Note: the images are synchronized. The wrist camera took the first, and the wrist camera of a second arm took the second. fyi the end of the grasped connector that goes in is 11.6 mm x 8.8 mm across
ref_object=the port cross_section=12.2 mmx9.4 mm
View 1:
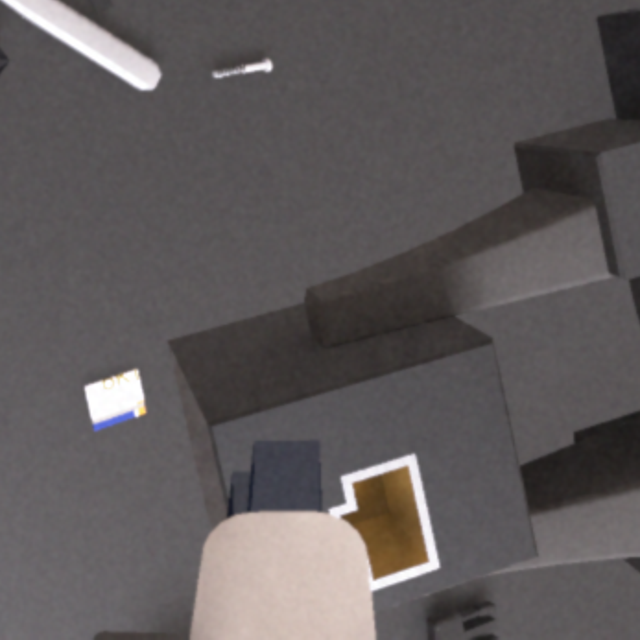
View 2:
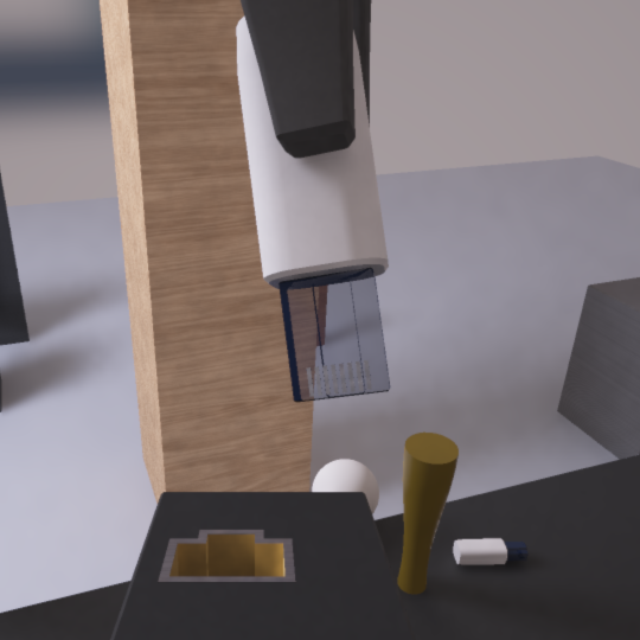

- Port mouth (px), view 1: [390, 522]
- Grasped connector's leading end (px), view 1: [287, 492]
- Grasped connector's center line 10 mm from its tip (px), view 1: [286, 552]
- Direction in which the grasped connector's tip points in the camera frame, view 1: [0.02, -0.20, 0.98]
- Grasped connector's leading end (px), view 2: [343, 396]
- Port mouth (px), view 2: [228, 559]
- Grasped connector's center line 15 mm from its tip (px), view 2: [327, 277]
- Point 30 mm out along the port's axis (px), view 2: [225, 289]
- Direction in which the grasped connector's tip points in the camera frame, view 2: [0.13, 0.99, -0.07]
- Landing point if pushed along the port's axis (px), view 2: [340, 507]
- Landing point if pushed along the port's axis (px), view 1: [258, 443]

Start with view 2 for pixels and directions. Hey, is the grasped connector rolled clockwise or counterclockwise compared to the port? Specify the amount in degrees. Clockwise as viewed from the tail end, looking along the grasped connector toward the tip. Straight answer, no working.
10 degrees clockwise

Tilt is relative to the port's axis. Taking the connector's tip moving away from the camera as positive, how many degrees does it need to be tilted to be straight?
15°

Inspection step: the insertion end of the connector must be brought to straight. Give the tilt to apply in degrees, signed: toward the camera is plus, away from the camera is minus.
-15°

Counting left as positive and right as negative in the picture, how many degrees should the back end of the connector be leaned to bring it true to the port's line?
-8°

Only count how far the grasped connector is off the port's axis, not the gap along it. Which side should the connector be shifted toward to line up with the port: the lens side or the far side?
the lens side

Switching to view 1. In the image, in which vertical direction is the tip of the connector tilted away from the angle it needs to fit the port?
Up

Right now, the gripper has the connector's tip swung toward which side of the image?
Right

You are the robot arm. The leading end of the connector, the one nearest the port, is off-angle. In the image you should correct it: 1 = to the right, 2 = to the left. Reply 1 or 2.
2
